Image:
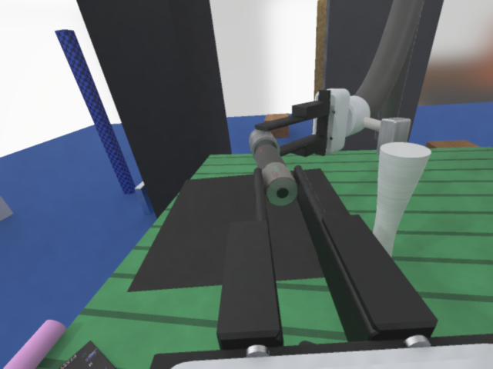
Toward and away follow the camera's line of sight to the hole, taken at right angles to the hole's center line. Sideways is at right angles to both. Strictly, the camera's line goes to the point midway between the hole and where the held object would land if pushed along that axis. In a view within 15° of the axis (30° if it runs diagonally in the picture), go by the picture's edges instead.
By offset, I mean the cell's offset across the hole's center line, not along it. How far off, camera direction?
2.4 mm too close to the camera.
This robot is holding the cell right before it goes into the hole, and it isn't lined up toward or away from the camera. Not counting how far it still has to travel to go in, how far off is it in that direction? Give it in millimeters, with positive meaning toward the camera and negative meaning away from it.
+2.4 mm
